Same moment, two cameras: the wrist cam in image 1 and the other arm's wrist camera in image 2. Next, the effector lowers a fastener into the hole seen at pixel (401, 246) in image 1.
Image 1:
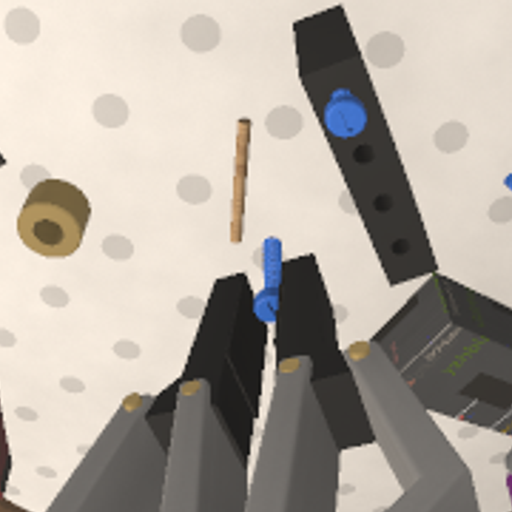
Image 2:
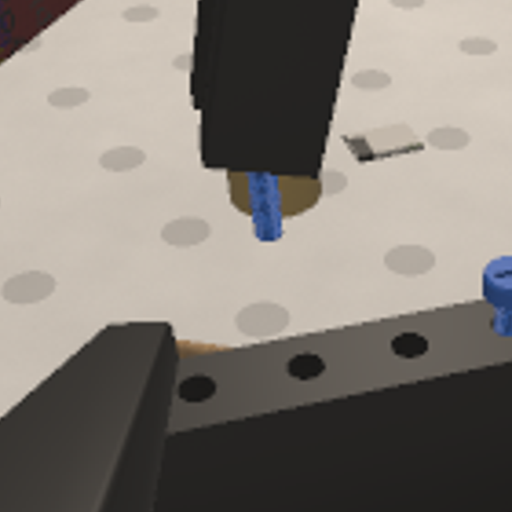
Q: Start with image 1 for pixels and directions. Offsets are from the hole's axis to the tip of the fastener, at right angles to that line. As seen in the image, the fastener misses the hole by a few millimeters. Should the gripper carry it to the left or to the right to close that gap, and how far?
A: To the right, 42.6 mm
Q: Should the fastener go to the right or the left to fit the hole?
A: It should go to the right.
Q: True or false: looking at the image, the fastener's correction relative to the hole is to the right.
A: True
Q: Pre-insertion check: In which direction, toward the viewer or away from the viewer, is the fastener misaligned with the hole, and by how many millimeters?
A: Toward the viewer, 12.3 mm
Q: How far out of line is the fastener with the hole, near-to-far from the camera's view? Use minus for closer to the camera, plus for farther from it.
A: -12.3 mm
